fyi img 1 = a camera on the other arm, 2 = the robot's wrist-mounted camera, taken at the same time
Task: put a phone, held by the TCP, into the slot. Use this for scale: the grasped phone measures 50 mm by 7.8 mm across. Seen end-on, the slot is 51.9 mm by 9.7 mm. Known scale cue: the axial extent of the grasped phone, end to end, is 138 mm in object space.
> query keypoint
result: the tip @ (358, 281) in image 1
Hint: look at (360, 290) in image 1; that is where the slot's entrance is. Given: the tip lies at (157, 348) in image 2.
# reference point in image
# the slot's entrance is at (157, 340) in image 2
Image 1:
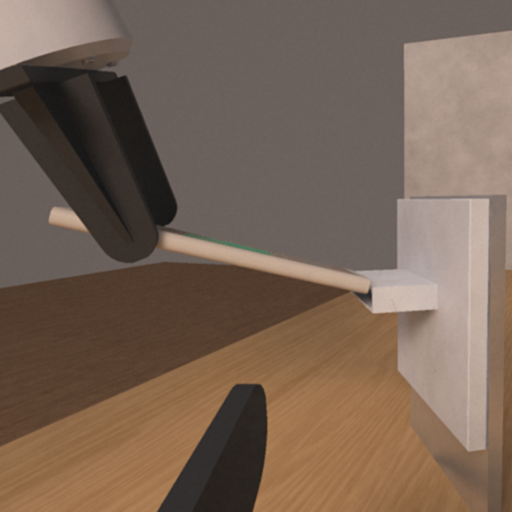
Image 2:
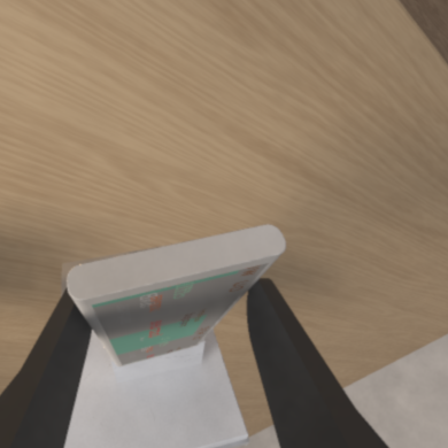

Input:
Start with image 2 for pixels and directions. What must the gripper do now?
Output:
Swing the phone's rear end 3° left and 15° away from the camera, pivoting on its tip. Twist it 2° clockwise, as seen from its rear end. Move the phone 5 mm away from the camera. Then guide it straight in.
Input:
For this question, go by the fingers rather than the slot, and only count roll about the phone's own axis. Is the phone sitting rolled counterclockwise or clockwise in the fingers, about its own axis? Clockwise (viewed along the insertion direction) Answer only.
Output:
counterclockwise
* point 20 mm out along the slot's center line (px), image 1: (323, 292)
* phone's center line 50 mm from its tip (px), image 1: (264, 259)
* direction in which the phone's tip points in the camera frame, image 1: [0.94, 0.23, 0.26]
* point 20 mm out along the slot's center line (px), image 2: (156, 324)
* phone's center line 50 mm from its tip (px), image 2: (162, 332)
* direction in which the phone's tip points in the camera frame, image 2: [-0.05, 0.56, 0.83]
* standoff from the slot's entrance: 1 mm
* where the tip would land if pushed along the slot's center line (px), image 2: (157, 349)
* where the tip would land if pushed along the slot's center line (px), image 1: (360, 280)
